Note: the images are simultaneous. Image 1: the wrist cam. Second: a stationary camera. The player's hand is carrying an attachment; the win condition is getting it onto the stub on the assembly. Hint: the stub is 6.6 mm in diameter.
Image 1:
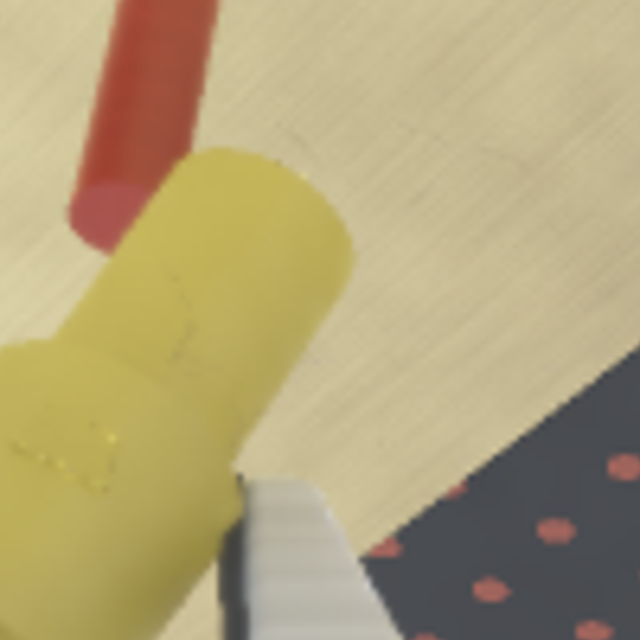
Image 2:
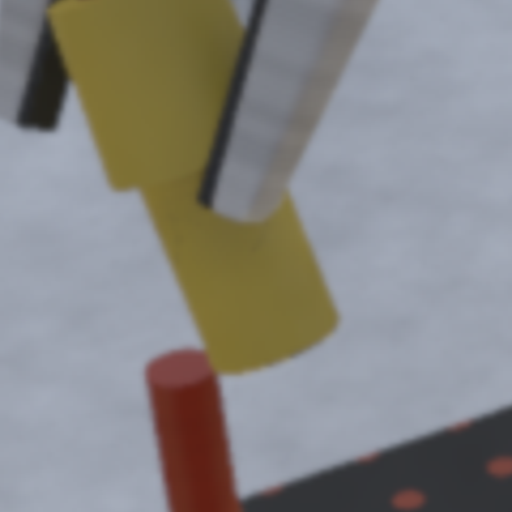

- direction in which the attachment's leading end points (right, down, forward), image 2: [0.36, 0.91, 0.23]
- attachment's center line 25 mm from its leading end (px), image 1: (47, 537)
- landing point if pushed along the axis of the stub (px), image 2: (281, 371)
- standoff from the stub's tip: 2.5 mm
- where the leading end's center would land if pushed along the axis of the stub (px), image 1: (267, 192)
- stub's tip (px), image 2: (180, 367)
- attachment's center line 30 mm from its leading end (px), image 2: (147, 28)
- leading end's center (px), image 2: (278, 346)
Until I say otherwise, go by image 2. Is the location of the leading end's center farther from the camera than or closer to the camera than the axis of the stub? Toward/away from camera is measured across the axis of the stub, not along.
closer
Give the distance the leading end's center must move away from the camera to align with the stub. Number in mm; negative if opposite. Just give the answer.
3.5
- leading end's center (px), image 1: (262, 224)
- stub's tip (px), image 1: (122, 221)
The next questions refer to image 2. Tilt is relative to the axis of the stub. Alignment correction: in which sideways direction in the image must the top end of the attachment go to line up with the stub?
Right
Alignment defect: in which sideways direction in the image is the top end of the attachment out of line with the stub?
Left
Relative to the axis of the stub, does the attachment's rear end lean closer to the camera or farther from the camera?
farther
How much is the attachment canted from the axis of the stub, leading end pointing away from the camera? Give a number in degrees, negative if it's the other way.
-14
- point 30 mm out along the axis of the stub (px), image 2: (129, 57)
